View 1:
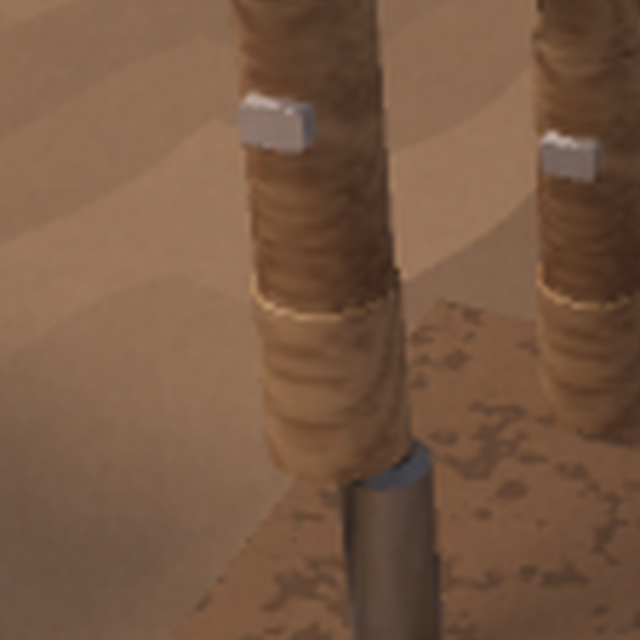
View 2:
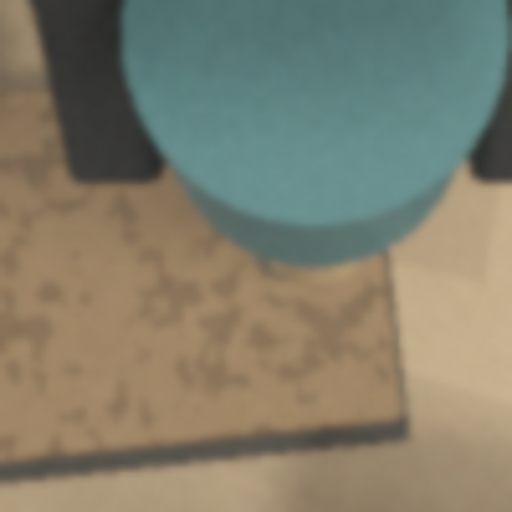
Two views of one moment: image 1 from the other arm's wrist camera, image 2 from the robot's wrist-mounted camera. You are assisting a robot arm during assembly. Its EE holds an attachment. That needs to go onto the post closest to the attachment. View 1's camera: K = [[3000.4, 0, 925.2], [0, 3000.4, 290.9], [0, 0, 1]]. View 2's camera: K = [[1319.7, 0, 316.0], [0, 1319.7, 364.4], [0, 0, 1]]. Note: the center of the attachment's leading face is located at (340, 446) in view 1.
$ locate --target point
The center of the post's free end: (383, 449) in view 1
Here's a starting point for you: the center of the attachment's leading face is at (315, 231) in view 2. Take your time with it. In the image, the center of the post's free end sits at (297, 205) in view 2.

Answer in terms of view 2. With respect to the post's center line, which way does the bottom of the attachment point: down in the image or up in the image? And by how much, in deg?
up, 3°

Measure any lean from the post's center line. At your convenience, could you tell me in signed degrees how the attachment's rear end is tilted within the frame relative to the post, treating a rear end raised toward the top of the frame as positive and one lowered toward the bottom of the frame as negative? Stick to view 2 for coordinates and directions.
-3°

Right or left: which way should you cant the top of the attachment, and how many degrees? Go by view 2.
Right, 5 degrees

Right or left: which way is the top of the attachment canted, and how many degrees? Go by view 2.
Left, 5 degrees

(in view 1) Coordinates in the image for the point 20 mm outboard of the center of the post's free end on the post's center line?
(371, 277)

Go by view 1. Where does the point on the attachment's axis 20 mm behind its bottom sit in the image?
(325, 262)

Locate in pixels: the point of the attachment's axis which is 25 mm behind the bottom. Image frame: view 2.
(315, 197)

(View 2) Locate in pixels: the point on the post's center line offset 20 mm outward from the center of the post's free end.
(310, 166)

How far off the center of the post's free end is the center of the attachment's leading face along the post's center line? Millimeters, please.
0.8 mm

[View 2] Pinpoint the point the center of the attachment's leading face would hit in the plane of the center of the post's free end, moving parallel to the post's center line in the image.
(315, 232)

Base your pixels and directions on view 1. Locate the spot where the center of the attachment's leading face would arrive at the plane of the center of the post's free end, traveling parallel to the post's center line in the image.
(340, 452)

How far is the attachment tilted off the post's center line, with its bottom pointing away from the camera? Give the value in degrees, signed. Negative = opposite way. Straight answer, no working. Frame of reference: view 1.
-6
